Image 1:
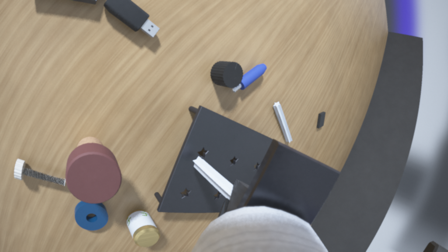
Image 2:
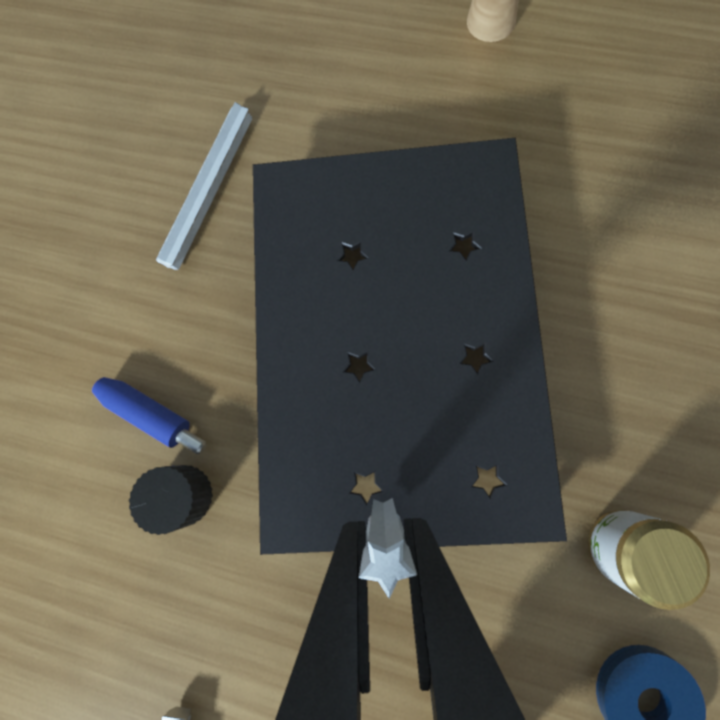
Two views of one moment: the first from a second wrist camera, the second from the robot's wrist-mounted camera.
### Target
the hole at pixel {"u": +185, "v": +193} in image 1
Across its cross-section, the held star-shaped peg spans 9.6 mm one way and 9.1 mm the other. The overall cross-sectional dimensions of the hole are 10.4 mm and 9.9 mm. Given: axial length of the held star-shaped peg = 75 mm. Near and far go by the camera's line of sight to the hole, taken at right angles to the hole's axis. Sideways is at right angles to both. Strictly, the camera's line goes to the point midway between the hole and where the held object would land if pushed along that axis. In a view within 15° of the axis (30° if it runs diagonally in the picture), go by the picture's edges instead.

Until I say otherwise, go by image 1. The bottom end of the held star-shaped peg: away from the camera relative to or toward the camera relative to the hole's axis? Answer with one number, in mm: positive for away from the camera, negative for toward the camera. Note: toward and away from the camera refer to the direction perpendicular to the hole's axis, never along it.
-22.8
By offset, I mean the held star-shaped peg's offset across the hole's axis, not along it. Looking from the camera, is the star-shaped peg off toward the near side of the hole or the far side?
Near side
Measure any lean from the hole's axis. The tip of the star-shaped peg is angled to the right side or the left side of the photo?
It is angled to the right side.
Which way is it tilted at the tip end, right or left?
right
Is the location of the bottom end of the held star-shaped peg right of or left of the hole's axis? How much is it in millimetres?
right, 26.4 mm
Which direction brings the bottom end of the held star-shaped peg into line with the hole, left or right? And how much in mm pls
left, 26.4 mm
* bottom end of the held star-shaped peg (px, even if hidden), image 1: (197, 161)
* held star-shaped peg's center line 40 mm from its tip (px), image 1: (227, 188)
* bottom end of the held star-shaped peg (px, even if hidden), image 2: (383, 511)
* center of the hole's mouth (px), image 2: (488, 480)
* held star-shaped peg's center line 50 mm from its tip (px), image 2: (385, 540)
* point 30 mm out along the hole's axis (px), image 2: (508, 486)
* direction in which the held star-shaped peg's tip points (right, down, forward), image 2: [0.04, 0.18, 0.98]
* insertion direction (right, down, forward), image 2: [0.08, 0.18, 0.98]
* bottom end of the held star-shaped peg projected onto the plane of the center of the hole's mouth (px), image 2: (384, 509)
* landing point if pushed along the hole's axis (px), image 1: (193, 157)
